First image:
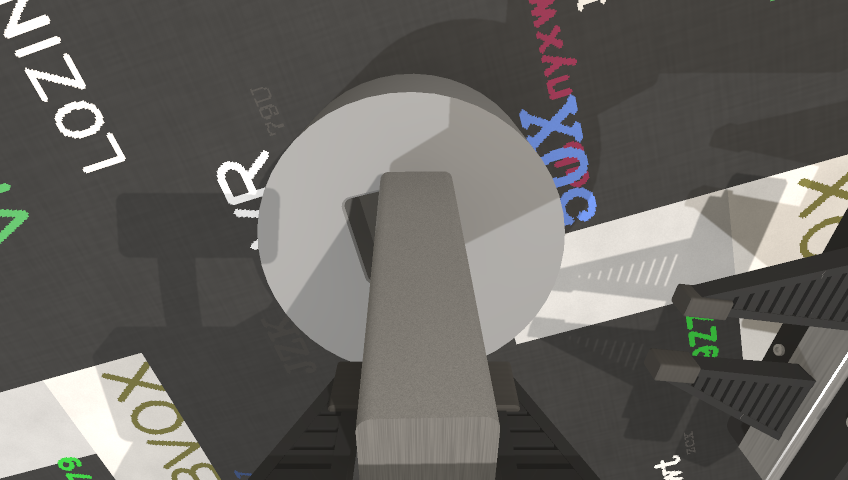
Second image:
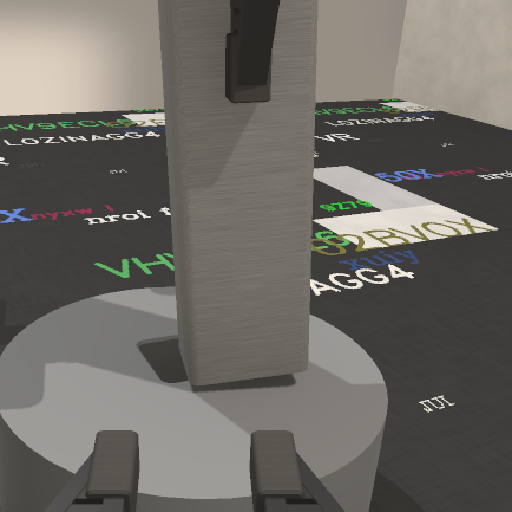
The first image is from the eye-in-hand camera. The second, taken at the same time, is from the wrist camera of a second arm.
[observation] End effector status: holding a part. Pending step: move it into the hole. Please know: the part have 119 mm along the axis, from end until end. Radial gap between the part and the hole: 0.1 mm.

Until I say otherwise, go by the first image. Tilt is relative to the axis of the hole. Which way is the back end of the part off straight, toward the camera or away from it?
Away from the camera, by 6°.

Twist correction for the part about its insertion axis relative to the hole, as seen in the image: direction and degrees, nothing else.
counterclockwise 14°

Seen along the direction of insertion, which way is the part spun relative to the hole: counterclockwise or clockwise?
It's spun clockwise.

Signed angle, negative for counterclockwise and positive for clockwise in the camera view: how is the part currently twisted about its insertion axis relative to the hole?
14°

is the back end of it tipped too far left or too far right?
right

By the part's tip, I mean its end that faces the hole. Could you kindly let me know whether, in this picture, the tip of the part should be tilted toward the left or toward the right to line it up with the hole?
The tip should be tilted toward the right.

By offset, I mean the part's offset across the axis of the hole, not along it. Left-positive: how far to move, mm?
10.5 mm

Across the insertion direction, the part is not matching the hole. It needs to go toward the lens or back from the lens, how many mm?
Back from the lens, 11.3 mm.
